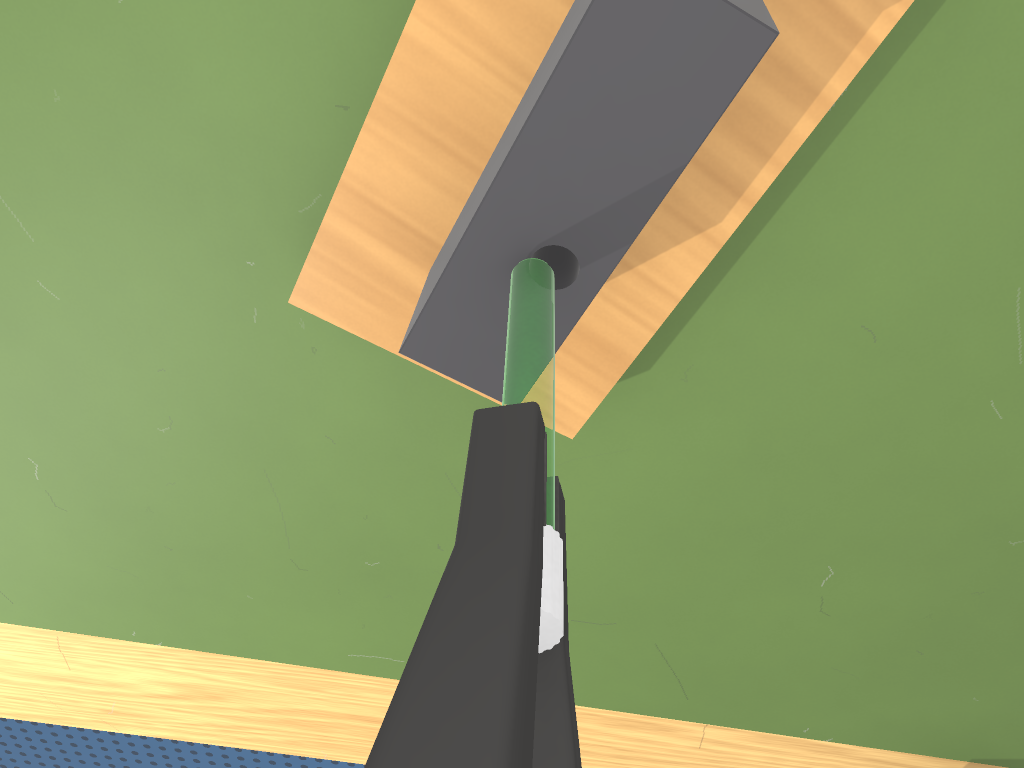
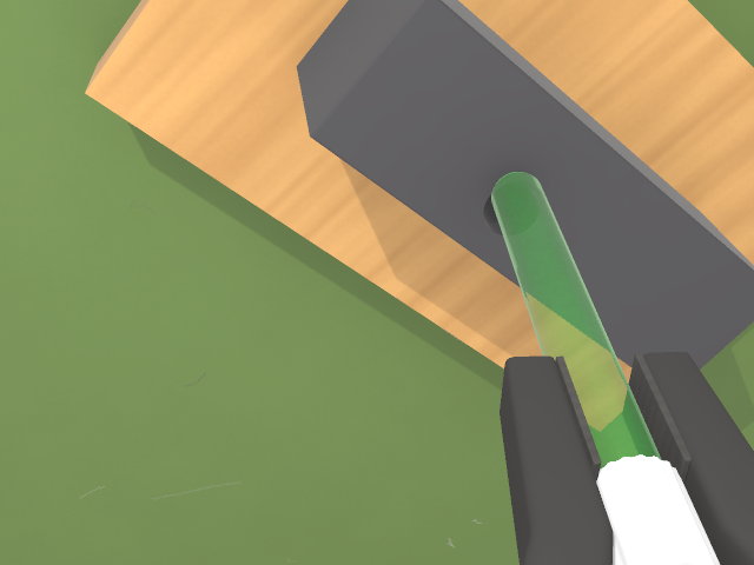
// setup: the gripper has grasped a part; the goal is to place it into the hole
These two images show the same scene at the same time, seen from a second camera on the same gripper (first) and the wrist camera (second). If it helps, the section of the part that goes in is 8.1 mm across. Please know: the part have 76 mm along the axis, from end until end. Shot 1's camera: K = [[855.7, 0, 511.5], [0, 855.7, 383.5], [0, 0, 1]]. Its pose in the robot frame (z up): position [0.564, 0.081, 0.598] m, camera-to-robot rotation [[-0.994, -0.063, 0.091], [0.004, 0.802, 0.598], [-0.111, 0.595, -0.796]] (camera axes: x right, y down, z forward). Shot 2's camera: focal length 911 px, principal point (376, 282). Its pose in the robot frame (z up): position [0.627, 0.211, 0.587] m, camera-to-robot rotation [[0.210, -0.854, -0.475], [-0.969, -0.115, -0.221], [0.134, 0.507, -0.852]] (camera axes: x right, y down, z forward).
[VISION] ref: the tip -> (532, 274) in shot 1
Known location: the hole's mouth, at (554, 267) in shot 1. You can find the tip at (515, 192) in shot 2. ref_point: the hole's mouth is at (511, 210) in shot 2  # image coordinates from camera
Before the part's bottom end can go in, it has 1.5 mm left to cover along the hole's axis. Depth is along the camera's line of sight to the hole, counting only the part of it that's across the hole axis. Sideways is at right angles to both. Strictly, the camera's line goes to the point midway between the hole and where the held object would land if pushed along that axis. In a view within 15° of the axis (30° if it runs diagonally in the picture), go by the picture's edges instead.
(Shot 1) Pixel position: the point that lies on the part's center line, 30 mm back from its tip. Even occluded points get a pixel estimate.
(529, 378)
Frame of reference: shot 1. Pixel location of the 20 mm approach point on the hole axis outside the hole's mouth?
(545, 326)
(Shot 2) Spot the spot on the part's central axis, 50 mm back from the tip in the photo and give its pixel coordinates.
(596, 402)
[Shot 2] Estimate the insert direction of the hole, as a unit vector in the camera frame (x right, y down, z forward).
[-0.13, -0.51, 0.85]
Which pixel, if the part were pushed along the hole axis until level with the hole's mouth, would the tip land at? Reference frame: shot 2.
(513, 188)
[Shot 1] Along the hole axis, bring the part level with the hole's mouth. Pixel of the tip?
(533, 271)
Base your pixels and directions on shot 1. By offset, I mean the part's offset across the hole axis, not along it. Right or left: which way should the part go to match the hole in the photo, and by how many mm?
Right, 4 mm
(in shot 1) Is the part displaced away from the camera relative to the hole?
Yes
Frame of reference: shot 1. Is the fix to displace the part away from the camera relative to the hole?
No
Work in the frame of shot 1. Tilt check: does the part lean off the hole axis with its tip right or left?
left
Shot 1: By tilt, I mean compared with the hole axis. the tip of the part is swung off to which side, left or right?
left
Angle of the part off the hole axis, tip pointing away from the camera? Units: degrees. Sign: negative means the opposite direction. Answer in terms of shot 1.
-3.0
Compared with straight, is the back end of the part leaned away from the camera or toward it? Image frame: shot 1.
Away from the camera
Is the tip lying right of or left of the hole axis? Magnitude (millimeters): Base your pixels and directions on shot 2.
right, 2 mm
